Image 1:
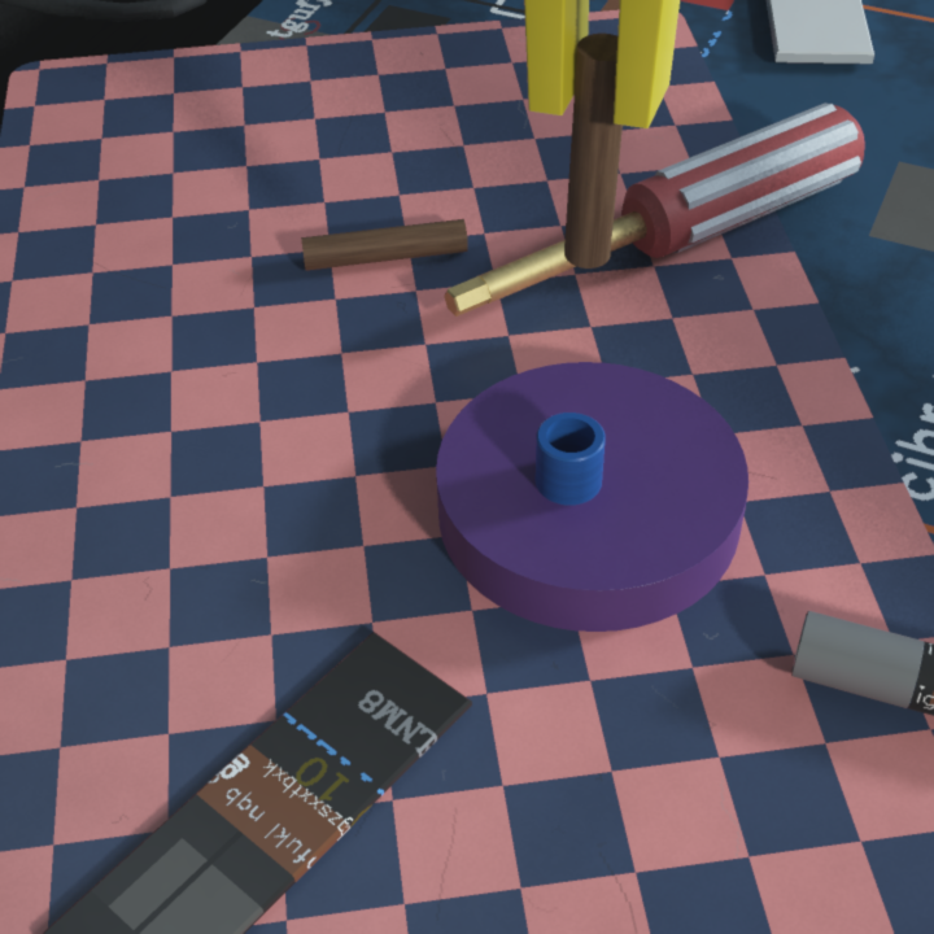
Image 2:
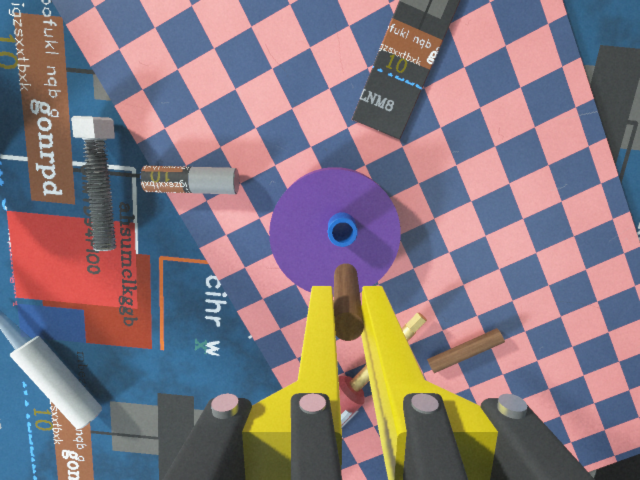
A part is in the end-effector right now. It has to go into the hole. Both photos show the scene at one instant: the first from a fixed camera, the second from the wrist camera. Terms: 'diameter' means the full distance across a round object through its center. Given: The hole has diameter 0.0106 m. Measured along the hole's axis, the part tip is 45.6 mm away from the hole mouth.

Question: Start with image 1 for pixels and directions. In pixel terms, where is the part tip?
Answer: (587, 253)
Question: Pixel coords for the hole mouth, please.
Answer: (570, 435)
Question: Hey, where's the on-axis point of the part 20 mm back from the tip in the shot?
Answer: (593, 169)
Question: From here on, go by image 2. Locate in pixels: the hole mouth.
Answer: (342, 232)
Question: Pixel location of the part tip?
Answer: (345, 274)
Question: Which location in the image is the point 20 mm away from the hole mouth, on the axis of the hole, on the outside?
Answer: (343, 242)
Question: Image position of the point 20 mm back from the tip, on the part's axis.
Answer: (346, 293)
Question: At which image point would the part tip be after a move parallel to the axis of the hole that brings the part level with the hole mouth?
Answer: (342, 244)
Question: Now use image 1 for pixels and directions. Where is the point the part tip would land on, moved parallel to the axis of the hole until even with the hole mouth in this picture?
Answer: (578, 416)
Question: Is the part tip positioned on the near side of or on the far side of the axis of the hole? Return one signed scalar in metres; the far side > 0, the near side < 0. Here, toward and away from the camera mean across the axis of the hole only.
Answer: 0.0059
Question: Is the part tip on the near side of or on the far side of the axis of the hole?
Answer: Far side
